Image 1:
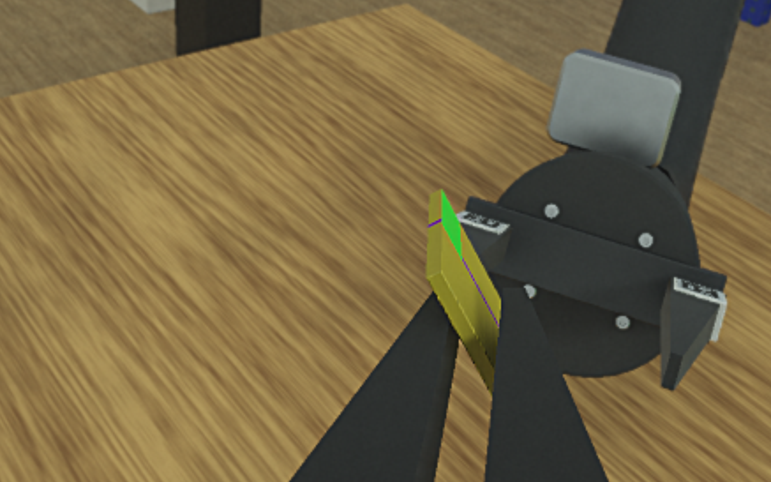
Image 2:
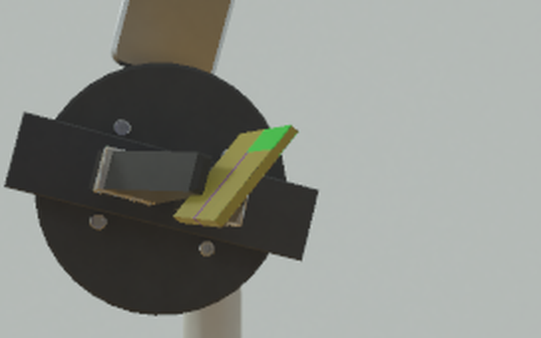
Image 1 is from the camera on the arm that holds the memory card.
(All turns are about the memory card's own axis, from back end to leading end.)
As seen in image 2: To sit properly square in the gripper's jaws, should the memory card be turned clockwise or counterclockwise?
counterclockwise

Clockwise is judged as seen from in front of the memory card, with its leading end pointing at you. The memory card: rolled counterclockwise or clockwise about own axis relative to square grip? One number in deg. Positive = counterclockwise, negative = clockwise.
-26
